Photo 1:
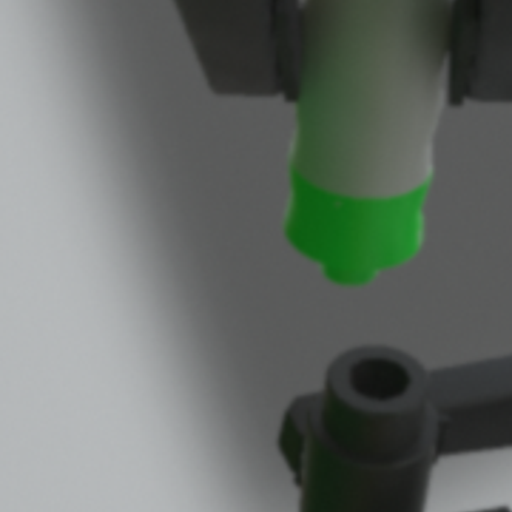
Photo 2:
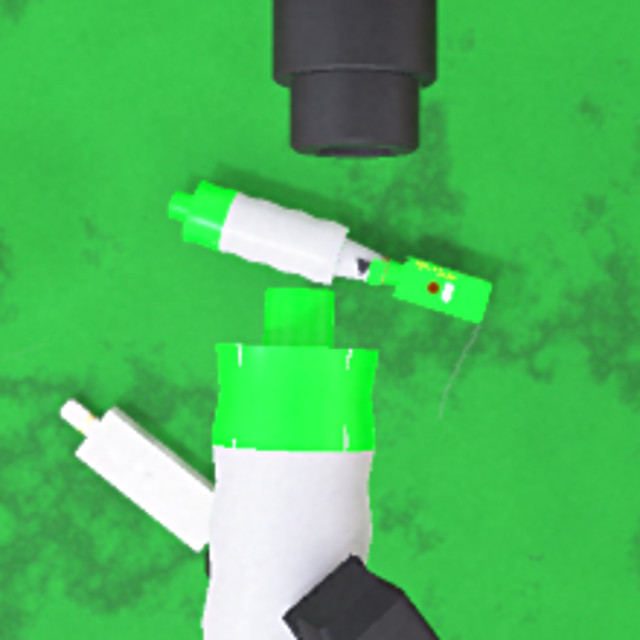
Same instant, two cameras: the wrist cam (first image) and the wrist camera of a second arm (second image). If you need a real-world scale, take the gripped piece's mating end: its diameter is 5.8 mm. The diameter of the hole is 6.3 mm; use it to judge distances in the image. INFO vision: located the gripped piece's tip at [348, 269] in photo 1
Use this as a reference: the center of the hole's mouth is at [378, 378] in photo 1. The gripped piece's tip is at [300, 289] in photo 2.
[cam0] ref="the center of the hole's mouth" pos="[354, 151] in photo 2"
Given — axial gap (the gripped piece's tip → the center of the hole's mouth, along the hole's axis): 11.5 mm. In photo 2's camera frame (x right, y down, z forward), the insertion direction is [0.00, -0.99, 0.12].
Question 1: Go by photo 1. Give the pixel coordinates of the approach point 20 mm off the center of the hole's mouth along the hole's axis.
[399, 222]
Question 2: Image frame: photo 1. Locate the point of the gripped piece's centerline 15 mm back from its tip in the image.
[363, 140]
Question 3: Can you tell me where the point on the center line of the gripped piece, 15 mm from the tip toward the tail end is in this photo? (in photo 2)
[292, 471]
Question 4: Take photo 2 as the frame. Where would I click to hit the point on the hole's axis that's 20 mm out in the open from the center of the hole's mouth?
[353, 393]
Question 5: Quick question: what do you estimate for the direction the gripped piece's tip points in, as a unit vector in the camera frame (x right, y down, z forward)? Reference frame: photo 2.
[0.03, -0.99, 0.14]
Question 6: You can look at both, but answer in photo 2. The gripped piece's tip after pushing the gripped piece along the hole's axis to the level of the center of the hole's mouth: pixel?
[302, 154]
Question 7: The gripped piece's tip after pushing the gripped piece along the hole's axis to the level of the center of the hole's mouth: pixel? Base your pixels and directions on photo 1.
[339, 355]
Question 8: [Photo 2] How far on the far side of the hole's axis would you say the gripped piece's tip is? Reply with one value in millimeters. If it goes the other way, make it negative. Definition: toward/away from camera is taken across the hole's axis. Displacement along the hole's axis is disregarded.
2.6
